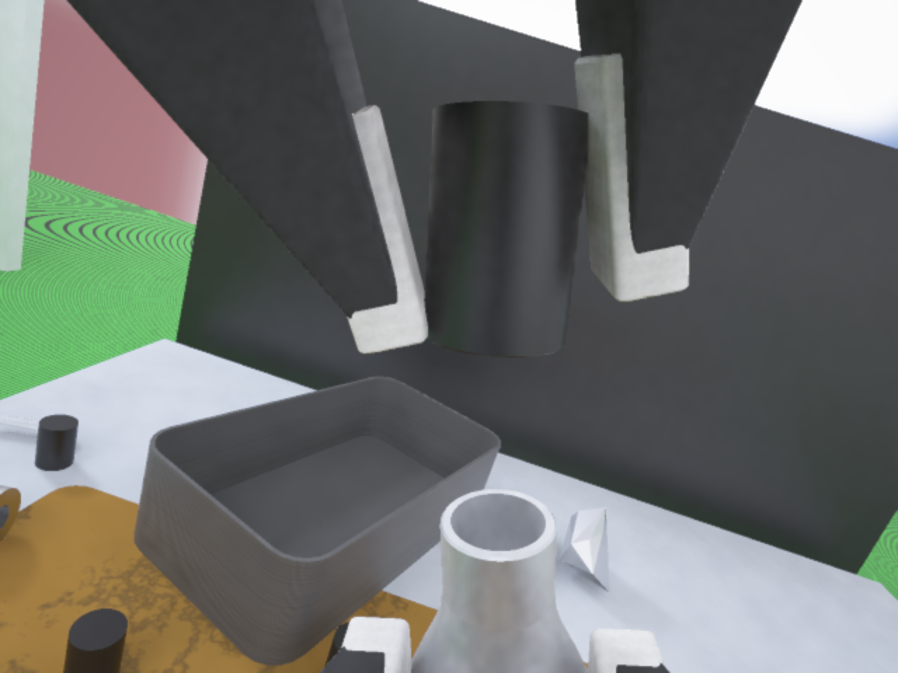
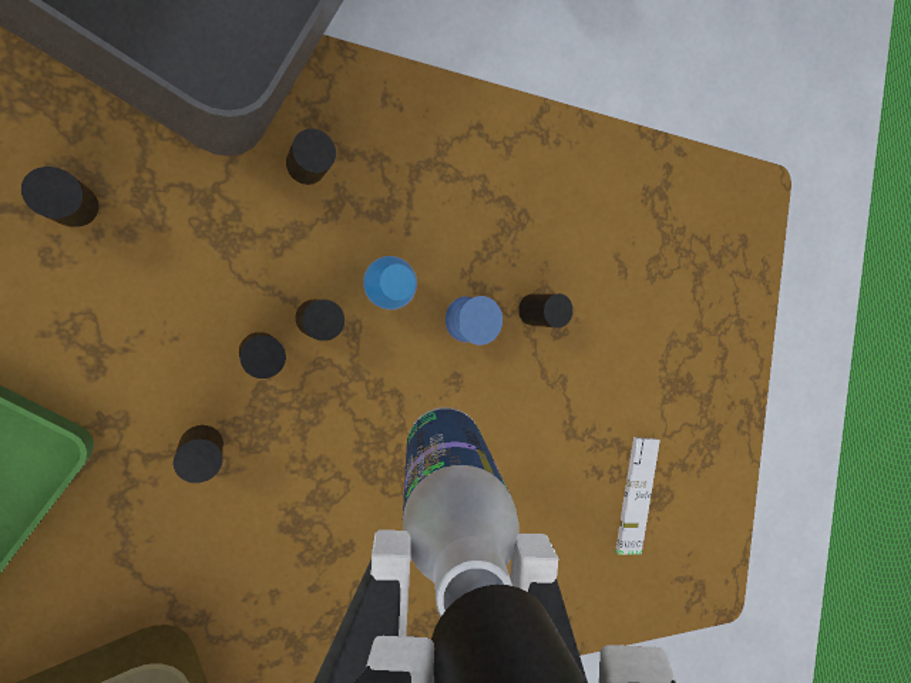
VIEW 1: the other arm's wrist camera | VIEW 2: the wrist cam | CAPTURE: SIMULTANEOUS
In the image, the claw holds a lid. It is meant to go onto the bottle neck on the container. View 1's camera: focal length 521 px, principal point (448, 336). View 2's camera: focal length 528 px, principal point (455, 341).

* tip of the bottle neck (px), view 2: (475, 599)
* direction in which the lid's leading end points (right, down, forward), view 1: [-0.06, 0.96, 0.26]
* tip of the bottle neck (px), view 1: (497, 519)
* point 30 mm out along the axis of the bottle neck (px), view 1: (497, 330)
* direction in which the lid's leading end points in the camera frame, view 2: [-0.16, -0.08, 0.98]
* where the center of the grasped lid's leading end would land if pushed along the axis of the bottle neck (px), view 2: (474, 565)
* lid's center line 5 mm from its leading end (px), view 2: (499, 663)
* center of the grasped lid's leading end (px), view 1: (493, 336)
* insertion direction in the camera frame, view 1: [0.03, 0.96, 0.27]
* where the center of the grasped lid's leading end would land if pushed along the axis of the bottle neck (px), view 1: (493, 491)
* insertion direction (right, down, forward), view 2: [-0.08, -0.09, 0.99]
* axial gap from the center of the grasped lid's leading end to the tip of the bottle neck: 26.9 mm
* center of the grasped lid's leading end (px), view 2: (492, 644)
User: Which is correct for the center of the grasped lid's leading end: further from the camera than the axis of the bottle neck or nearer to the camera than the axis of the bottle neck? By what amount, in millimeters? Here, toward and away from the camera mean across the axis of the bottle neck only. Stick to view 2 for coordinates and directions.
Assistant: 7.8 mm nearer
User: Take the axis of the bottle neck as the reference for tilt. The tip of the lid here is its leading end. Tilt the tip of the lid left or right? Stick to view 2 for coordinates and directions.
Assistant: Right
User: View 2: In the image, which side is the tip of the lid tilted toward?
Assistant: Left
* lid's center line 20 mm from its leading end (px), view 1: (504, 202)
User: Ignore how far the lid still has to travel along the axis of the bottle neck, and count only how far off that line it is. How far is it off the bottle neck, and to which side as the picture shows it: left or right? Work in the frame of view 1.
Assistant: 0.6 mm to the left
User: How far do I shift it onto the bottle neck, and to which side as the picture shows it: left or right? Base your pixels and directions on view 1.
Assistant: 0.6 mm to the right
